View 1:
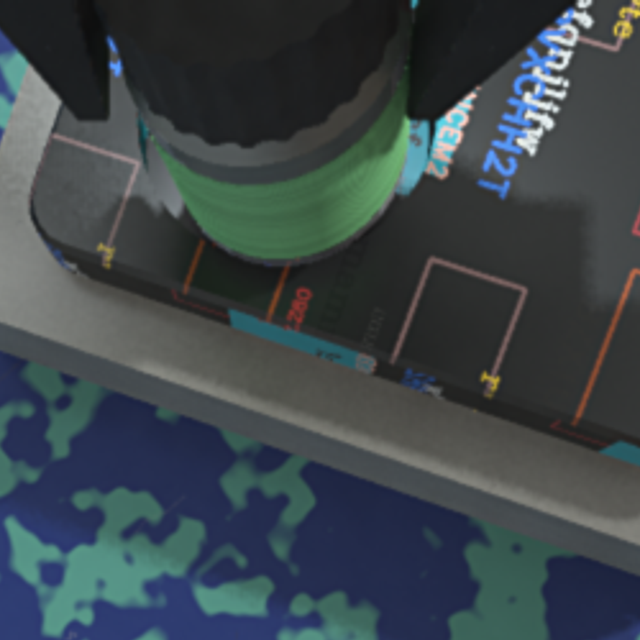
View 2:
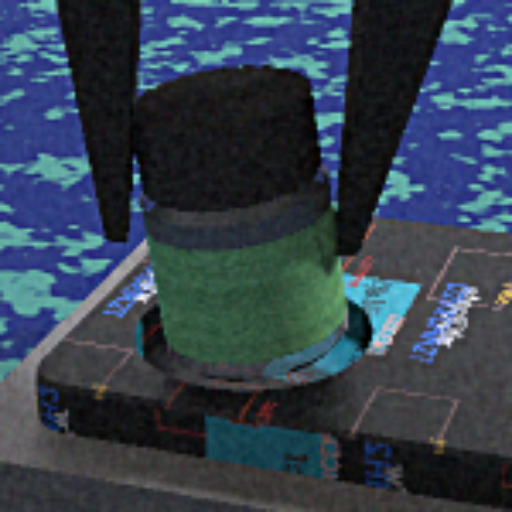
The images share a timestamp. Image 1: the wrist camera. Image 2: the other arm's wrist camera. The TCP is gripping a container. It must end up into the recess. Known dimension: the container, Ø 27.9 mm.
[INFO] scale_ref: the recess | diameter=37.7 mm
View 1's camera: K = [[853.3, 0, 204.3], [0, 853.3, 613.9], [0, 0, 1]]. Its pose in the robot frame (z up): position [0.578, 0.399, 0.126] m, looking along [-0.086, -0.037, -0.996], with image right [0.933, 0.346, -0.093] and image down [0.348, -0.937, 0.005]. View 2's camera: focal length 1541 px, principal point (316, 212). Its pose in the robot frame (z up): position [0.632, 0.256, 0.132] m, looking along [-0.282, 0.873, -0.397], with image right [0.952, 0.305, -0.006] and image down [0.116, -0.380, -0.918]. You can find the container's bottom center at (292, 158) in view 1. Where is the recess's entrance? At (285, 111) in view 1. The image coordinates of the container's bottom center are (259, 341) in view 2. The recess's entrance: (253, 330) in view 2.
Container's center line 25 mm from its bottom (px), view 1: (261, 23)
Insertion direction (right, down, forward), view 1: [0.09, 0.00, 1.00]
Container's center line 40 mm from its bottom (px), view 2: (219, 97)
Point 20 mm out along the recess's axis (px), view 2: (251, 214)
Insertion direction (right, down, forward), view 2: [0.01, 0.92, 0.40]
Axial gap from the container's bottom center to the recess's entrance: 1.6 mm
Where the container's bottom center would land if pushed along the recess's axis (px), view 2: (259, 350)
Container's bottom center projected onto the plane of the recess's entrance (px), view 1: (292, 165)

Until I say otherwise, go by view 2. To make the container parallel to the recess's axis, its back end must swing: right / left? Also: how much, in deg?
Right, 7°

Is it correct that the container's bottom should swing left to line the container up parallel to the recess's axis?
Yes

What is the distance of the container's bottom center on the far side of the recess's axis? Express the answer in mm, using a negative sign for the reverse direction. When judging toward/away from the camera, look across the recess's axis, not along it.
-6.7

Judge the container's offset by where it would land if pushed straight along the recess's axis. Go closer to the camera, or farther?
Farther.
